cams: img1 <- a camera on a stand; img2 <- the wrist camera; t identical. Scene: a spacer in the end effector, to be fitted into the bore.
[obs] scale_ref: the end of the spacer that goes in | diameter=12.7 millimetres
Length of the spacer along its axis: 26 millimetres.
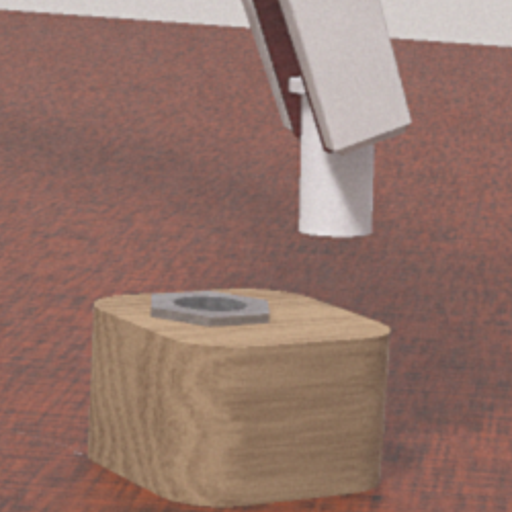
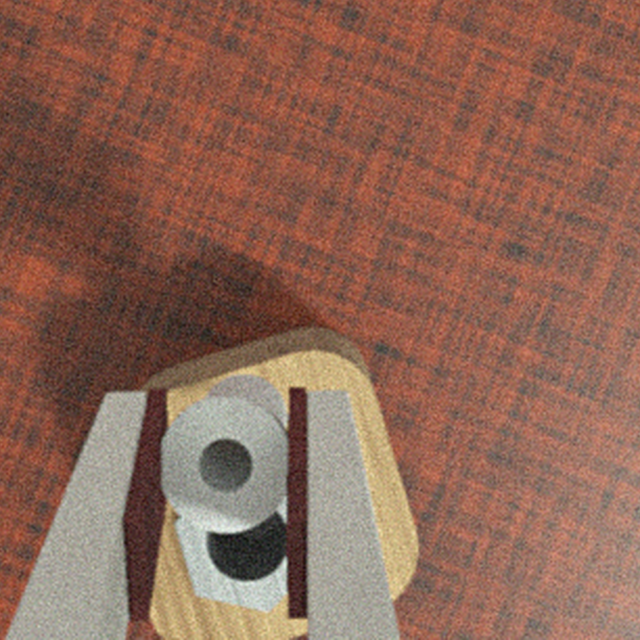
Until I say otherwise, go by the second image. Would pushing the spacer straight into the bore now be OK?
No. Swing the spacer's rear end 2.5 deg right, pivoting on its tip. Shift the spacer 22.0 mm down in the image. Then push it straight in.
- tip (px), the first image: (335, 231)
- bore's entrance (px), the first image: (210, 303)
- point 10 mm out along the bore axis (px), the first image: (213, 247)
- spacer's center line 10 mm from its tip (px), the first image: (337, 174)
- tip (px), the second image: (244, 417)
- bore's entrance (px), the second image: (247, 540)
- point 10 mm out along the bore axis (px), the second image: (244, 560)
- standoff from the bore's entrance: 13.1 mm
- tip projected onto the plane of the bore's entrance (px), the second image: (247, 399)
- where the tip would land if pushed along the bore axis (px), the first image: (330, 304)
